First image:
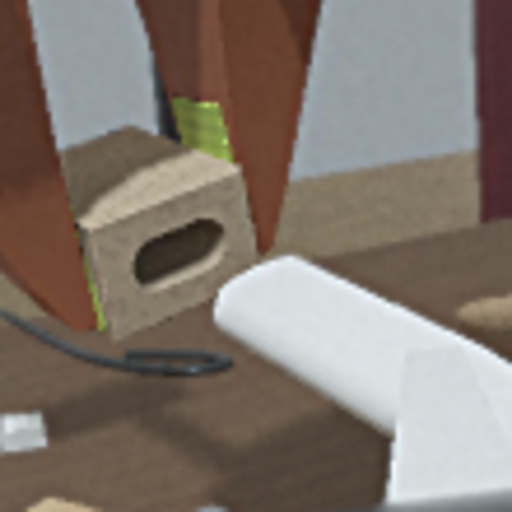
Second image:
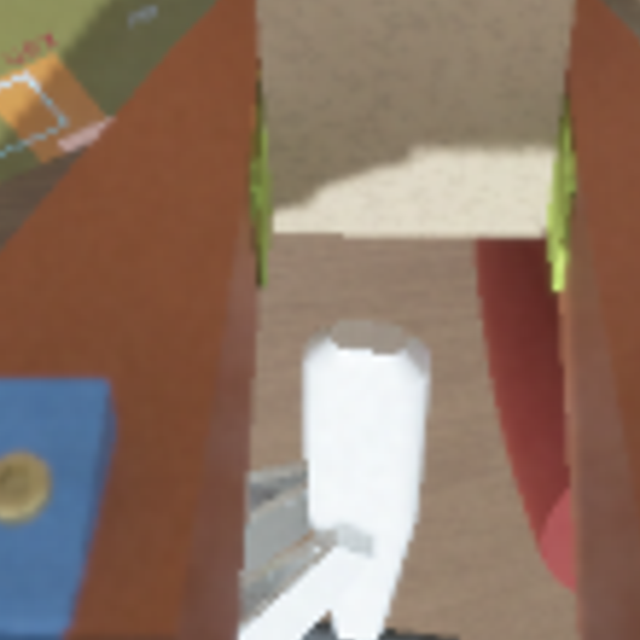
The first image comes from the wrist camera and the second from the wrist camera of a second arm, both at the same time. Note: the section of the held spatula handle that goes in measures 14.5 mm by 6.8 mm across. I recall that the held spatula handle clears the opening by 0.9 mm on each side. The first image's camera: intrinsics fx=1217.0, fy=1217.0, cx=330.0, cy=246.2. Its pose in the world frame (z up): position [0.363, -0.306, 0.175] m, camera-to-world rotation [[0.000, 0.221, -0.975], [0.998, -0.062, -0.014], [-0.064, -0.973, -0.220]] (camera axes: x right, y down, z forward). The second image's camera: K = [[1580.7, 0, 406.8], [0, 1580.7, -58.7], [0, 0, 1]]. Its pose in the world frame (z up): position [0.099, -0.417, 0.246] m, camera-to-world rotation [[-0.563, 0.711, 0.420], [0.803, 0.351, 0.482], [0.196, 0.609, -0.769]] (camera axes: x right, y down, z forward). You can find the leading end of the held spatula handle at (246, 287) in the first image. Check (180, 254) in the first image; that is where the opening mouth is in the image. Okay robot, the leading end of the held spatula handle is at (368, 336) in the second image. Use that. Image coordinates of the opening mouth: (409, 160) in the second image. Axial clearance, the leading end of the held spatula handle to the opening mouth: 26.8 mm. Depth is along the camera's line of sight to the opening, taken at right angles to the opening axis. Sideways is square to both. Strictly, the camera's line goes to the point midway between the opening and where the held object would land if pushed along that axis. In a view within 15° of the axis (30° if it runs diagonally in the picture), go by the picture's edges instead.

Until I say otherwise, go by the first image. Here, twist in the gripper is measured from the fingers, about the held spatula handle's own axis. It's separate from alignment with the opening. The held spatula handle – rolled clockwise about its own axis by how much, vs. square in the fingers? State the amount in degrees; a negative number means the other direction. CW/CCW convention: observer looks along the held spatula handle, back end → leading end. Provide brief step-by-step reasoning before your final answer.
Across its leading end, its midline runs from (219, 303) to (272, 272)
Square in the fingers, that would run from (218, 300) to (273, 275)
So it's rolled about 7° anticlockwise
Answer: -7

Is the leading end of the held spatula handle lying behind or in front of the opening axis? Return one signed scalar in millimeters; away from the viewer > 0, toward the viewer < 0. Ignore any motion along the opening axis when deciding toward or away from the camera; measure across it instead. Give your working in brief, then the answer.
The first image: leading end at (246, 287), opening at (180, 254)
The second image: leading end at (368, 336), opening at (409, 160)
Let g be the gap along the axis, d the offset away from the first image's camera, and s the offset downward in the first image
s ≈ -0.1 mm
In the first image it looks 9.6 mm out along the axis: 0.55 g + 0.84 d = 9.6
In the second image it looks 19.8 mm out along the axis: 0.61 g - 0.58 d - 0.54 s = 19.8
Solving: g = 26.6 mm, d = -6.0 mm
Answer: -6.0

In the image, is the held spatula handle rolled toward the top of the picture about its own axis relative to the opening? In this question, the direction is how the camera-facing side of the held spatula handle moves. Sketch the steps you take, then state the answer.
Across its leading end, its midline runs from (219, 303) to (272, 272)
Matched to the opening, that would run from (218, 300) to (273, 275)
So it's rolled about 7° toward the bottom of the picture
Answer: no

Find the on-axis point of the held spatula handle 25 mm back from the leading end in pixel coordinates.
(356, 348)

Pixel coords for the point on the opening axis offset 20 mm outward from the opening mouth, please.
(251, 291)

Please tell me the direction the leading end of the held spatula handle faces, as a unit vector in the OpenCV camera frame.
[-0.56, -0.25, 0.79]

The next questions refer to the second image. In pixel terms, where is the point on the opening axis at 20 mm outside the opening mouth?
(406, 269)

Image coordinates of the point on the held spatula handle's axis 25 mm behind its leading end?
(364, 446)

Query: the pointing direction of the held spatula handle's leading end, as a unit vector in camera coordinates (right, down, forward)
[0.04, -0.72, -0.70]

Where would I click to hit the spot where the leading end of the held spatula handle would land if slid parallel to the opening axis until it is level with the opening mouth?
(367, 195)

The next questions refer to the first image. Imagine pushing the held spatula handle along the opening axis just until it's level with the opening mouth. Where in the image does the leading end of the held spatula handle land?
(150, 237)
